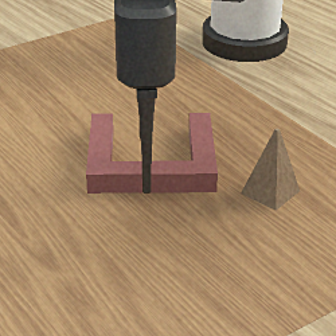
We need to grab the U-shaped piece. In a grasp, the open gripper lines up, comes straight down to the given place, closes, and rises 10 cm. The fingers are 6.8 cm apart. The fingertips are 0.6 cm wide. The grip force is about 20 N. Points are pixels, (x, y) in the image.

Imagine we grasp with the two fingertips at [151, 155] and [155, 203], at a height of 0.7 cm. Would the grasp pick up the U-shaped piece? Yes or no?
Yes
